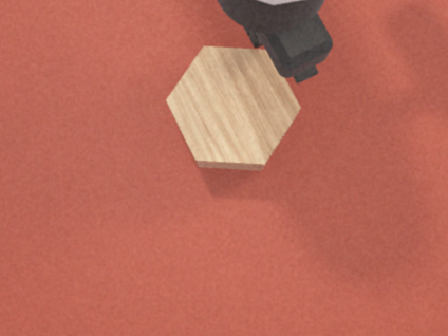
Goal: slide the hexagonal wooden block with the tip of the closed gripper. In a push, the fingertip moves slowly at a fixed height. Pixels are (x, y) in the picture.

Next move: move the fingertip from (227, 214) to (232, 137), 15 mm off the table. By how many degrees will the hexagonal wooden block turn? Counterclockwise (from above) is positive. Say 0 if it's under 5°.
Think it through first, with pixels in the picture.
In the picture, it goes mostly up.
The center of mass is at (233, 110).
The push's line passes through the center of mass.
Pushing up, through the center of mass, slides it with almost no turn.
Answer: 0
